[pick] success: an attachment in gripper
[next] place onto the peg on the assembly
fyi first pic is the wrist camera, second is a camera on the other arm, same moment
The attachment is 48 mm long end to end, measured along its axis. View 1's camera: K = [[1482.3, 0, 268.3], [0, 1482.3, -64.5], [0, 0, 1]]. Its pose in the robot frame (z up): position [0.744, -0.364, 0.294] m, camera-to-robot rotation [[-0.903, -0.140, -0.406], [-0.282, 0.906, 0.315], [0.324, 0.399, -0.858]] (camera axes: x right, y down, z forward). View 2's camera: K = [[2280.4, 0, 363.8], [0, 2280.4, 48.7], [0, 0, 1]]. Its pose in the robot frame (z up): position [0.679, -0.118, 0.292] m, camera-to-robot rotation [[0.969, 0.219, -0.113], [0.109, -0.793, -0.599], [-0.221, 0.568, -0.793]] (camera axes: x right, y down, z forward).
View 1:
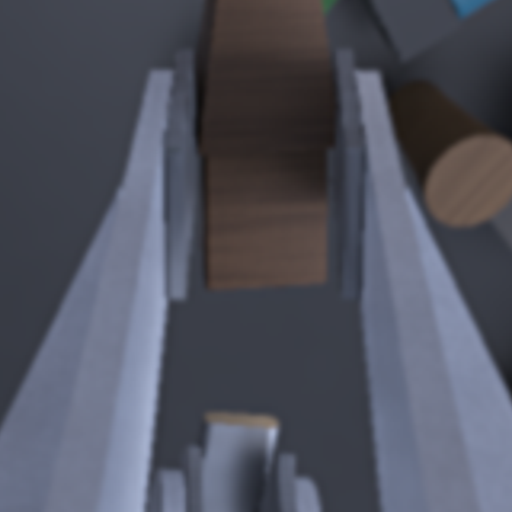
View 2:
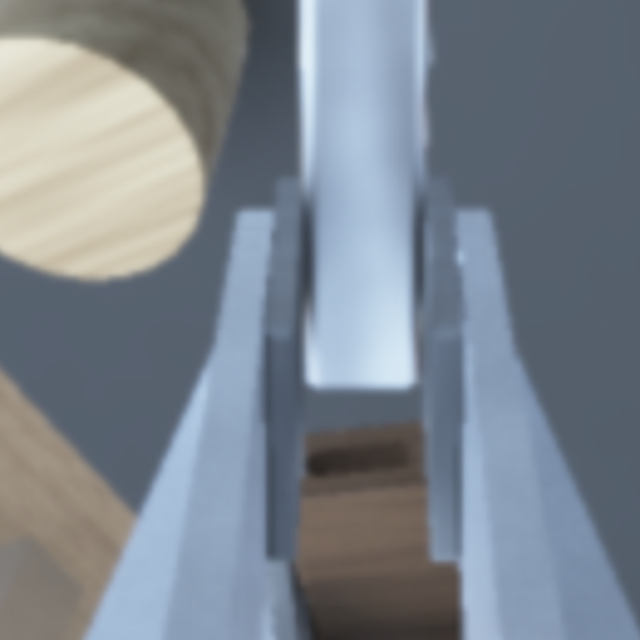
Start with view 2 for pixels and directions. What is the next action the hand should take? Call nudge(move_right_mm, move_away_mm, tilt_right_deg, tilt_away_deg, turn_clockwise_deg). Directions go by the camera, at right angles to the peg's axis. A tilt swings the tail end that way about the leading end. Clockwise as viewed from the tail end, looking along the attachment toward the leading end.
nudge(0.3, -5.8, -10, 0, 1)
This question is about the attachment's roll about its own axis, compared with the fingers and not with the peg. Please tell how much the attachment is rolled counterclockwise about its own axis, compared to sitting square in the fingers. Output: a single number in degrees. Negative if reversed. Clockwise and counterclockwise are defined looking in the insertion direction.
7
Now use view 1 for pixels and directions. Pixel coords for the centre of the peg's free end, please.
(241, 420)
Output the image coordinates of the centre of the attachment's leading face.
(262, 271)
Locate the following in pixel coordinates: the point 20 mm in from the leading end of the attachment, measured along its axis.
(263, 124)
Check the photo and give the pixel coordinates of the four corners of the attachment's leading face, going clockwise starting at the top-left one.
(200, 258), (316, 251), (326, 284), (205, 292)
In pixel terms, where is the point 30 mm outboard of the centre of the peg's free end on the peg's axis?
(284, 204)
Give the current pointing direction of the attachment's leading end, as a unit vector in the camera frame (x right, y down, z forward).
[0.00, 0.95, 0.31]
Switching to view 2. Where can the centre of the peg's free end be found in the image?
(363, 375)
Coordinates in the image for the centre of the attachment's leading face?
(358, 459)
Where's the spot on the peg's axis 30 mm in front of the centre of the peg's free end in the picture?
(361, 599)
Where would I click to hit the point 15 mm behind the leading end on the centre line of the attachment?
(386, 562)
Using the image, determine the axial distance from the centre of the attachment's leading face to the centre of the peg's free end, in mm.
17.5
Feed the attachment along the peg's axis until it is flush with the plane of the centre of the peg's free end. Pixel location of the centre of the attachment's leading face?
(359, 322)
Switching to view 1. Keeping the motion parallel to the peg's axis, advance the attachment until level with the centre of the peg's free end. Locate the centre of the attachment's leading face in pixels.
(238, 392)
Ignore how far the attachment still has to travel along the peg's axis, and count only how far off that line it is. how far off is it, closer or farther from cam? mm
farther, 5.8 mm
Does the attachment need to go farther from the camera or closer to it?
Closer to the camera, by 5.8 mm.
